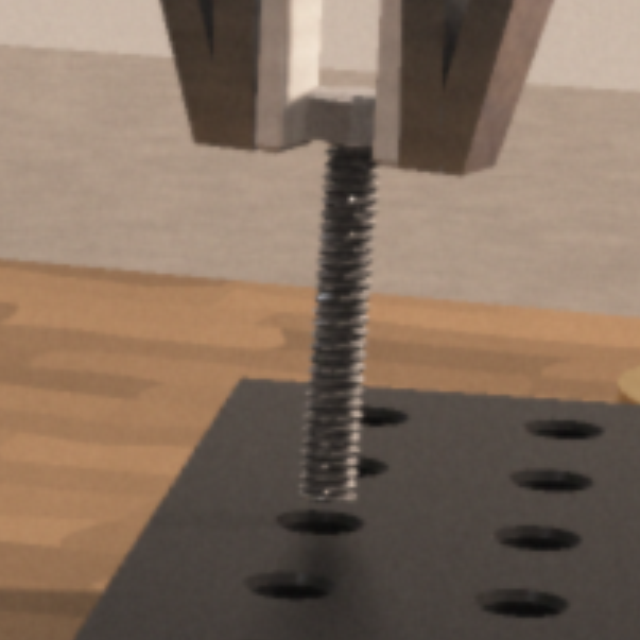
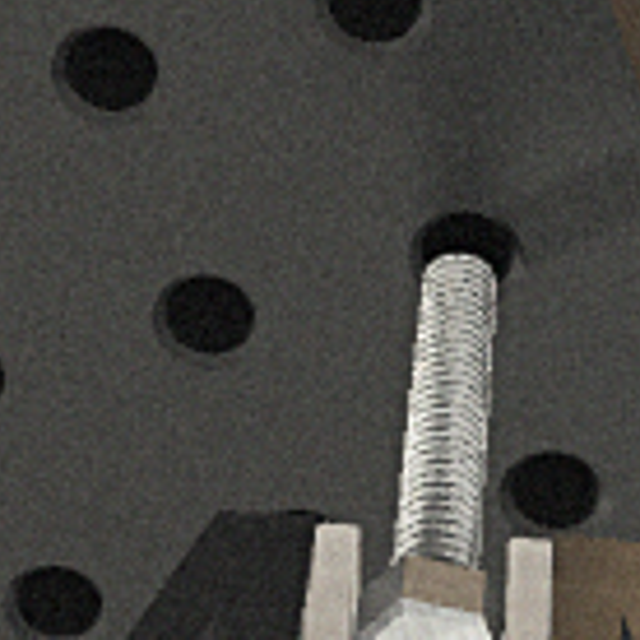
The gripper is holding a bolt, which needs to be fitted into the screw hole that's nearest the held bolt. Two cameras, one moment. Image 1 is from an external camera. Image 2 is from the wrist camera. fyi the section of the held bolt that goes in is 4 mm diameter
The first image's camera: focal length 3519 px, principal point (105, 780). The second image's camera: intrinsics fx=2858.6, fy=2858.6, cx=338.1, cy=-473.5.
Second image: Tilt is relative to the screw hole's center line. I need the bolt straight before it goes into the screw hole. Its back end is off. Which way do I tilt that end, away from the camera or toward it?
Toward the camera.

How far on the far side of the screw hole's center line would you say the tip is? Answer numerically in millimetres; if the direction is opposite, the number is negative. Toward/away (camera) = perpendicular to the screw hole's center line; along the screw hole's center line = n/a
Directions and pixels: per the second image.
0

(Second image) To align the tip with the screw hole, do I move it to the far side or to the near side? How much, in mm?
0 mm

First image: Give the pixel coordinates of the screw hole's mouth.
(319, 522)

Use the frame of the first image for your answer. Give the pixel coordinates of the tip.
(326, 498)

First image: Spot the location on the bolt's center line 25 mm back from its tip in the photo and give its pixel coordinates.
(355, 129)

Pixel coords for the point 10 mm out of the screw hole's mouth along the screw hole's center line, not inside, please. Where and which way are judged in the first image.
(326, 379)

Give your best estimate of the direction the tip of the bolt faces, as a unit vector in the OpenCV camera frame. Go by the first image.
[-0.06, 0.96, 0.29]

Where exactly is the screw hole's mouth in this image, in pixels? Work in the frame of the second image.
(467, 259)

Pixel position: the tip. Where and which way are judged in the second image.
(459, 281)

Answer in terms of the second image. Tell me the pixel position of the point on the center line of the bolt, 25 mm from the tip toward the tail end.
(430, 624)

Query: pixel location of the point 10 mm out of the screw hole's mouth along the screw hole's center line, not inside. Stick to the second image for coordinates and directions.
(457, 370)

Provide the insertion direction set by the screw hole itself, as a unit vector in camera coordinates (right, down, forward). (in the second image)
[0.09, -0.32, 0.94]

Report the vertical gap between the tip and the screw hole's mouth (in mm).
2 mm

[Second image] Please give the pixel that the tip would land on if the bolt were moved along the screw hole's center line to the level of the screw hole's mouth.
(461, 263)

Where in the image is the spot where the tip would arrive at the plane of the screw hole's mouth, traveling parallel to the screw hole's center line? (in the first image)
(325, 522)

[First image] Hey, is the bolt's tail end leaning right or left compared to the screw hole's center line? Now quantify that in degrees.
right, 2°

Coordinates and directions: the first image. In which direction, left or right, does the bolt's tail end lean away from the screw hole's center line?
right
